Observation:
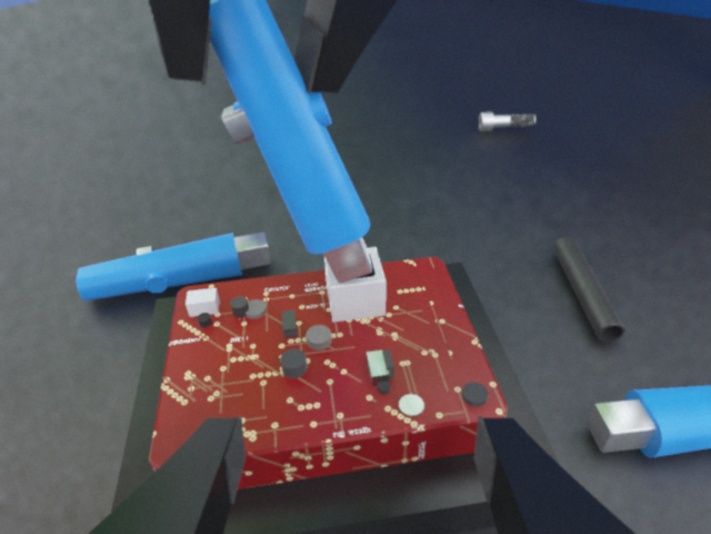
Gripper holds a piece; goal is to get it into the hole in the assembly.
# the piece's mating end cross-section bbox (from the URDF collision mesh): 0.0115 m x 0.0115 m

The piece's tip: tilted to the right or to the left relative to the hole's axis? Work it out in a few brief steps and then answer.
Tip at [353, 267]
50 mm back along its center line: [286, 124]
If it were straight, that would be at [347, 115]
The difference has a component of 61.9 px to the left
At about 3.93 px/mm, that's 61.9 / 3.93 = 15.8 mm
Its top leans asin(15.8 / 50) = 18° that way, so its tip points to the right
Answer: right
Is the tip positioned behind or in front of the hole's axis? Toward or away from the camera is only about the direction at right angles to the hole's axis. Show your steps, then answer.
Tip at [353, 267], hole at [353, 266]
Gap along the axis ≈ 2.5 mm
Pushed straight in, it lands at [354, 273]
Its miss has a component of 7.8 px toward the viewer
Scale that way ≈ 2.02 px/mm
Offset = 7.8 / 2.02 = 3.9 mm
Answer: in front
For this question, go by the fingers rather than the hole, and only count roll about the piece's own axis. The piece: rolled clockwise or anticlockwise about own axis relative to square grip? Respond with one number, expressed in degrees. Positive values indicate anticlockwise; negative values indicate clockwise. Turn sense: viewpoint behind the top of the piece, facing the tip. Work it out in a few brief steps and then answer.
Across its tip, its midline runs from [337, 273] to [370, 261]
Square in the fingers, that would run from [339, 277] to [368, 258]
So it's rolled about 21° clockwise
Answer: -21
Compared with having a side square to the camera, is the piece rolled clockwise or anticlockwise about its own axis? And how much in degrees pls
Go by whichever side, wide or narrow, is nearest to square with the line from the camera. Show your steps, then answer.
Across its tip, its midline runs from [337, 273] to [370, 261]
Square to the camera, that would run from [338, 275] to [369, 260]
So it's rolled about 9° clockwise
Answer: 9 deg clockwise
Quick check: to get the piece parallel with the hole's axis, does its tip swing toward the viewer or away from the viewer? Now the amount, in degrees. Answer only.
3 deg away
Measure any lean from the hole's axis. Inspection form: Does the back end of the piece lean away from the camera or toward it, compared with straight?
The back end leans 3° away from the camera.
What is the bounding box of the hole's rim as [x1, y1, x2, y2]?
[332, 252, 375, 280]
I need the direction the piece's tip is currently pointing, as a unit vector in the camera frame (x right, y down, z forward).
[0.35, 0.74, 0.58]
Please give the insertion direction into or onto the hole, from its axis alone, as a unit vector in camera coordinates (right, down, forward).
[0.03, 0.77, 0.64]
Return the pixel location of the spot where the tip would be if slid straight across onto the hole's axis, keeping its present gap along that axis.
[353, 260]
